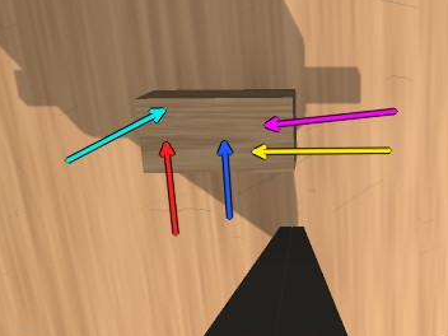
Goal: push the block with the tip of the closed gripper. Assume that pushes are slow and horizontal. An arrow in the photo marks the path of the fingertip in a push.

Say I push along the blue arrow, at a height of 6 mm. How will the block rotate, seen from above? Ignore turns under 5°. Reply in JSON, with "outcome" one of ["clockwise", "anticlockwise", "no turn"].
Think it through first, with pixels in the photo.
The push goes from (229, 217) to (224, 143).
In the photo, it goes mostly up.
The center of mass is at (221, 129).
The push's line passes through the center of mass.
Pushing up, through the center of mass, slides it with almost no turn.
Answer: {"outcome": "no turn"}
